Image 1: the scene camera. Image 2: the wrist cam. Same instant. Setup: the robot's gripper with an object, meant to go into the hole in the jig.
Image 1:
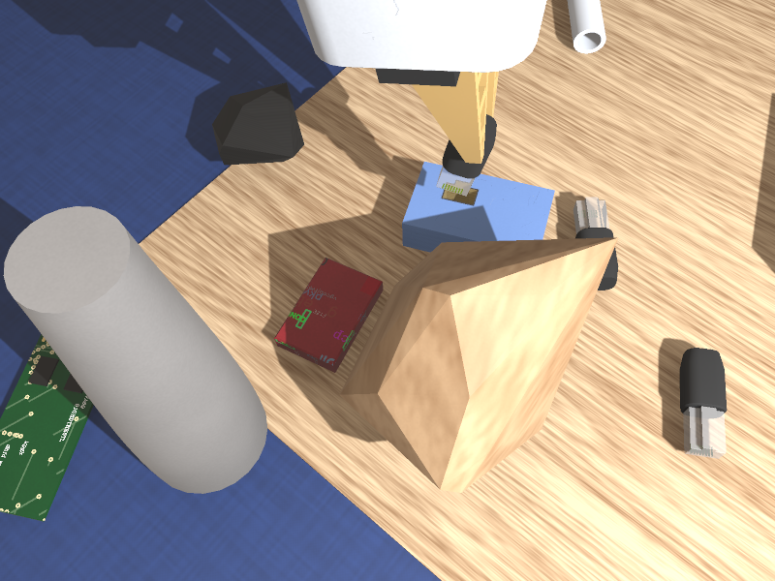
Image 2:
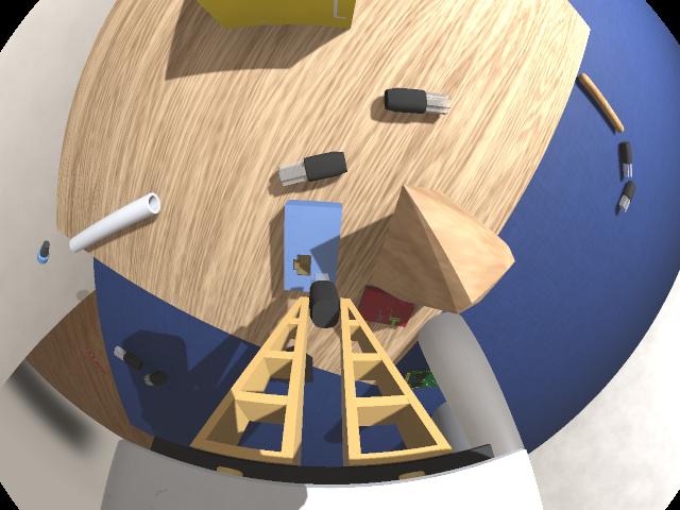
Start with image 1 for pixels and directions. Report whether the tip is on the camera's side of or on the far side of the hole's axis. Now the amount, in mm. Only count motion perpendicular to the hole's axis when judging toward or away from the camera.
camera's side, 10.7 mm
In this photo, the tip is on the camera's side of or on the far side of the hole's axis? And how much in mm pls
camera's side, 10.7 mm
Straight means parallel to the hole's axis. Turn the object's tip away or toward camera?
toward
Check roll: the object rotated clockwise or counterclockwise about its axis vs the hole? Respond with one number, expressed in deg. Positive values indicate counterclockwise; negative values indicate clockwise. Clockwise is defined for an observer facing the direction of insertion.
2
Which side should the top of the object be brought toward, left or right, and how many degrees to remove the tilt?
Left, 10°
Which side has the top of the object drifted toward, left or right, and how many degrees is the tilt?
Right, 10°
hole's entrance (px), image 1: (460, 194)
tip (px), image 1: (453, 184)
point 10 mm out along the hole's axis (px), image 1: (461, 178)
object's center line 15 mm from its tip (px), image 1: (462, 162)
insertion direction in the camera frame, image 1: [0.03, 0.48, 0.88]
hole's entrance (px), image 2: (303, 265)
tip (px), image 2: (321, 284)
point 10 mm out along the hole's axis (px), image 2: (302, 272)
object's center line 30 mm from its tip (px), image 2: (324, 307)
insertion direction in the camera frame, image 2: [-0.05, -0.43, 0.90]
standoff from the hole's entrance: 19.9 mm
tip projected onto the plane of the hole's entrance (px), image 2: (322, 267)
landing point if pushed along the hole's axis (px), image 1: (450, 215)
